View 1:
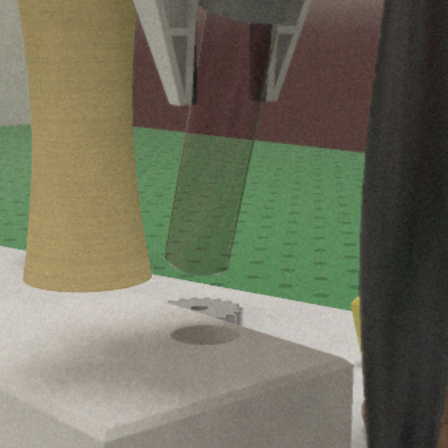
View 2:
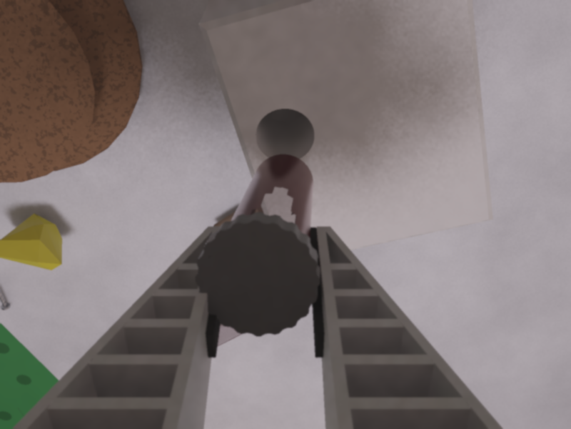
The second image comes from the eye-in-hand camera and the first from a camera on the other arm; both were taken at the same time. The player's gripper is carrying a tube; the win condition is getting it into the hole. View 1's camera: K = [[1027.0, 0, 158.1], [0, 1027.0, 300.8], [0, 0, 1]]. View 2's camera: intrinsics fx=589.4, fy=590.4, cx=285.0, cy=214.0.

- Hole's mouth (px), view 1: [204, 334]
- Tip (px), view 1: [196, 262]
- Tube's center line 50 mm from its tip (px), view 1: [228, 90]
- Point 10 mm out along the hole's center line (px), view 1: [204, 300]
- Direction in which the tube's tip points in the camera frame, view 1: [-0.15, 0.87, 0.47]
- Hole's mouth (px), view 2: [285, 136]
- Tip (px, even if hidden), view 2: [283, 183]
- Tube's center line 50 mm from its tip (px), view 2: [269, 235]
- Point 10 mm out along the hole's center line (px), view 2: [285, 150]
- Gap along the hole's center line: 19.5 mm
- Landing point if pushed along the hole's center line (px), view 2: [283, 153]
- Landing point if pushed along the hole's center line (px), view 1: [196, 328]
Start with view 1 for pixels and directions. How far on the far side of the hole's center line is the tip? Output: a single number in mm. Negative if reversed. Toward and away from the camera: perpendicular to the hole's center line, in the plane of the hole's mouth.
6.0
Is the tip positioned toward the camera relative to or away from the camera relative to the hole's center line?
Away
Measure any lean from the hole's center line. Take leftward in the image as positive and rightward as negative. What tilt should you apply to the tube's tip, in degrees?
-10°
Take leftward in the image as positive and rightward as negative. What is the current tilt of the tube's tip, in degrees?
10°
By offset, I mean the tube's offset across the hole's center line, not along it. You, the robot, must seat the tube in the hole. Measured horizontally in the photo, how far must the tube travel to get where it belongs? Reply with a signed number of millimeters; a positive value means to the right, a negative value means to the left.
+2.4 mm
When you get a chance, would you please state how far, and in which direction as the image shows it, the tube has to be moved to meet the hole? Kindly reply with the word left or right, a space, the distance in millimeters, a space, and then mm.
right 2.4 mm
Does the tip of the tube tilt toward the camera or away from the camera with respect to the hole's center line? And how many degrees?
Away, 13°
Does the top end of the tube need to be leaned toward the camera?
No
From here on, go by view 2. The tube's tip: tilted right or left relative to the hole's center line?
Right
